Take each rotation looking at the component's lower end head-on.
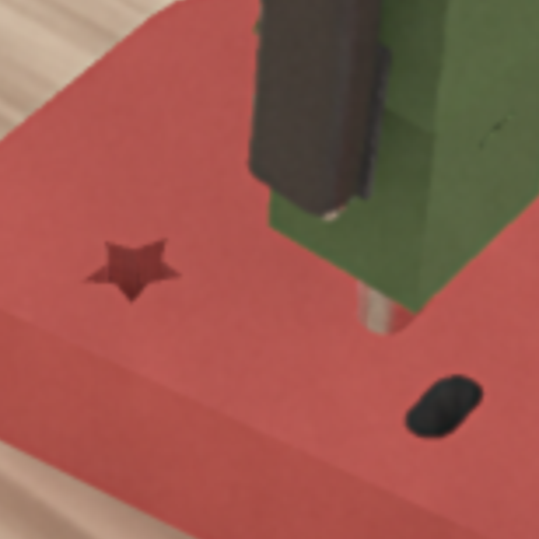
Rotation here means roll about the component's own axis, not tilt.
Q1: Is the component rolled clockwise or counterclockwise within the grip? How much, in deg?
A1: 1.1 deg clockwise

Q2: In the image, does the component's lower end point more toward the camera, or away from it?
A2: away
